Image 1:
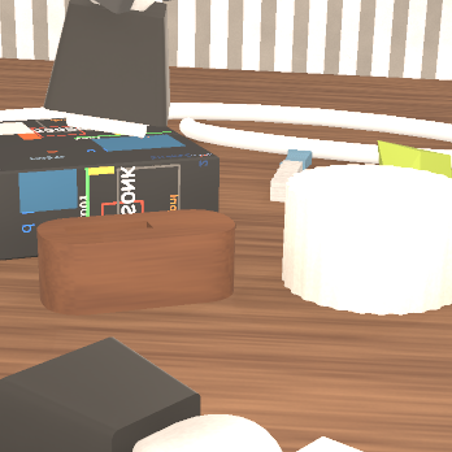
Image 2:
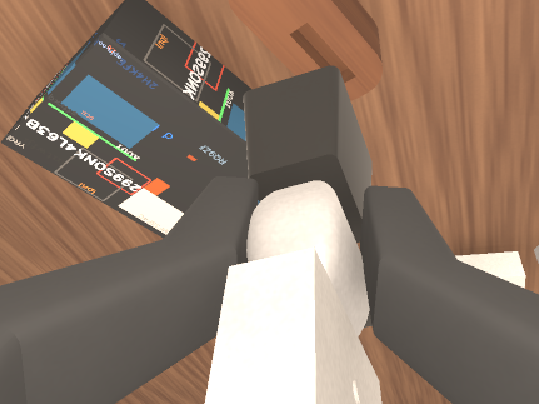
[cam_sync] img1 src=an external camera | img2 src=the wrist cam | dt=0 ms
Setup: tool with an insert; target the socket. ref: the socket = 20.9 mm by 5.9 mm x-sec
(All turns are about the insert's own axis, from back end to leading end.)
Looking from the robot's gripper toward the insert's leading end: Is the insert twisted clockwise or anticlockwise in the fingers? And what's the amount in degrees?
21° anticlockwise
